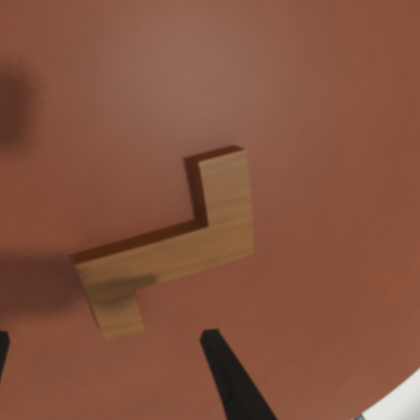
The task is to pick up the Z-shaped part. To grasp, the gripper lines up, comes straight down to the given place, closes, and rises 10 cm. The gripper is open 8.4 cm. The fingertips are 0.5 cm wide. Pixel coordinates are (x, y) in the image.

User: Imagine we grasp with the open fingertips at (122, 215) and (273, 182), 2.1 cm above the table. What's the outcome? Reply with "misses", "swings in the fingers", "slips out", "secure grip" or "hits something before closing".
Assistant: misses
